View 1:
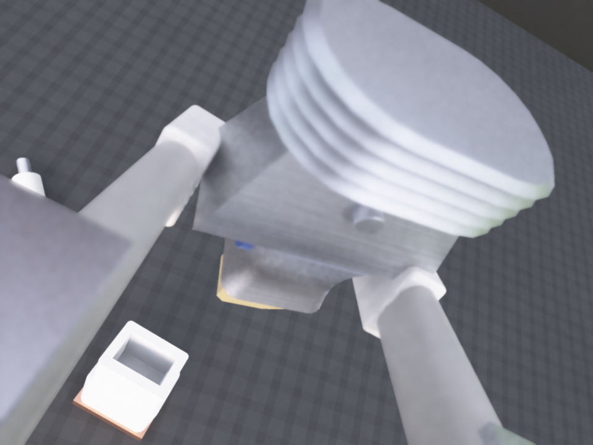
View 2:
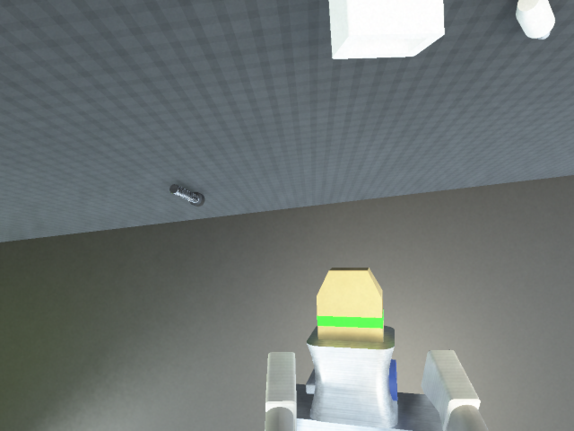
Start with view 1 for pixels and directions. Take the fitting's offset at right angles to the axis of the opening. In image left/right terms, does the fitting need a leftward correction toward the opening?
Yes
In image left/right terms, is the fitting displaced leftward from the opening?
No
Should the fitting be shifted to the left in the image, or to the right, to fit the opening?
It should be shifted to the left.
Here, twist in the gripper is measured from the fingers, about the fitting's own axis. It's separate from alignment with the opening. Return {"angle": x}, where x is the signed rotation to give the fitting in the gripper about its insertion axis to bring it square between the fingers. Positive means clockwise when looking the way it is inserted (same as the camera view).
{"angle": 15}
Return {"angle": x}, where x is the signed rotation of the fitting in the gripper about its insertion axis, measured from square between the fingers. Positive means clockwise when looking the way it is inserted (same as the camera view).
{"angle": -15}
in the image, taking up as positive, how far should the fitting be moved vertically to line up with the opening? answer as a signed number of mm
+2.3 mm
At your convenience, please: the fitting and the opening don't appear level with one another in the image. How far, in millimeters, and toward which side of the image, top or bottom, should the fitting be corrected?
Toward the top, 2.3 mm
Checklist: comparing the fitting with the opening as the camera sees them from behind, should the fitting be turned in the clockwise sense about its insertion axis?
Yes
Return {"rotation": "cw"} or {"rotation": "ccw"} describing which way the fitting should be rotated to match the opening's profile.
{"rotation": "cw"}
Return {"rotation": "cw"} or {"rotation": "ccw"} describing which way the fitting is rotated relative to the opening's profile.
{"rotation": "ccw"}
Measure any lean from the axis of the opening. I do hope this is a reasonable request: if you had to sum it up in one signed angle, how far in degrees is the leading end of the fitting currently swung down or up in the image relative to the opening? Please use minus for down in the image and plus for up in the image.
+5°
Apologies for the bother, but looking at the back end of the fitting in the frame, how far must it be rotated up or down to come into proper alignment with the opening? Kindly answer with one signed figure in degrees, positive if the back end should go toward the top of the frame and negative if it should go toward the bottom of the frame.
+5°
